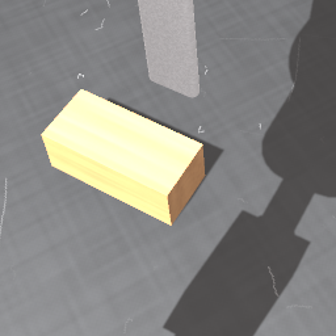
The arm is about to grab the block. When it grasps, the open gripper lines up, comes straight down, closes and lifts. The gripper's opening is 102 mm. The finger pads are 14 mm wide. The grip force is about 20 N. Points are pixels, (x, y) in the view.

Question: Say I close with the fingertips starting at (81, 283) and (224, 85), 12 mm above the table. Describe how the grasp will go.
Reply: It's held firmly, and lifts cleanly.
